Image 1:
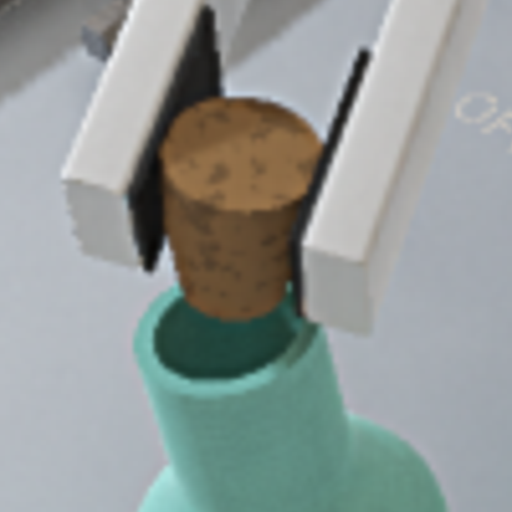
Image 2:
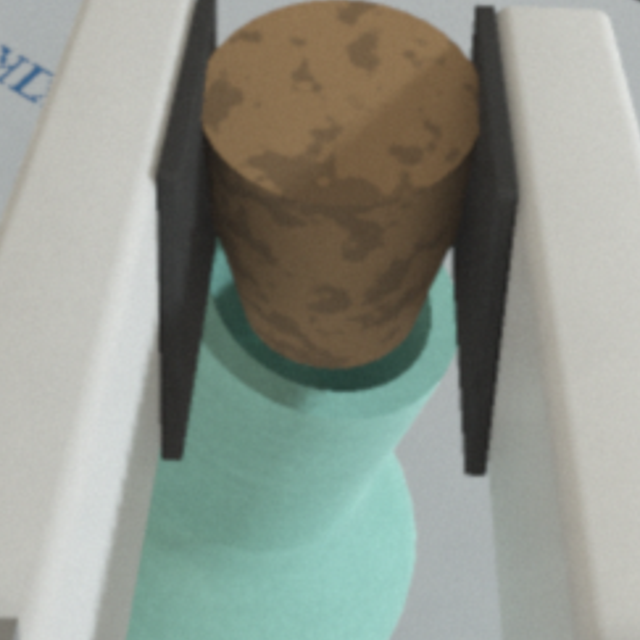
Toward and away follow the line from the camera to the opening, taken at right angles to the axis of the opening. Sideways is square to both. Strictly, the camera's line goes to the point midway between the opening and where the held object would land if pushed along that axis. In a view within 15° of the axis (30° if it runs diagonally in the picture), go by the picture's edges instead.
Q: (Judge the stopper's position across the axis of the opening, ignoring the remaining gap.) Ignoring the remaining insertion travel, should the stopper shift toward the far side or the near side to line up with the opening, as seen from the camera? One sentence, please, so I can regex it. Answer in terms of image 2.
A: It should shift toward the far side.
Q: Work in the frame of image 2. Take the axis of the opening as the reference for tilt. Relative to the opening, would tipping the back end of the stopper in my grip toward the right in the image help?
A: Yes
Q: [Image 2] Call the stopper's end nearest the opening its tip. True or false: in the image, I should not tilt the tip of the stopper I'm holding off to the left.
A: False
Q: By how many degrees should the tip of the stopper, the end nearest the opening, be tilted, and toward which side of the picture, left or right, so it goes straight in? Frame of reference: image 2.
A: 15.2° to the left
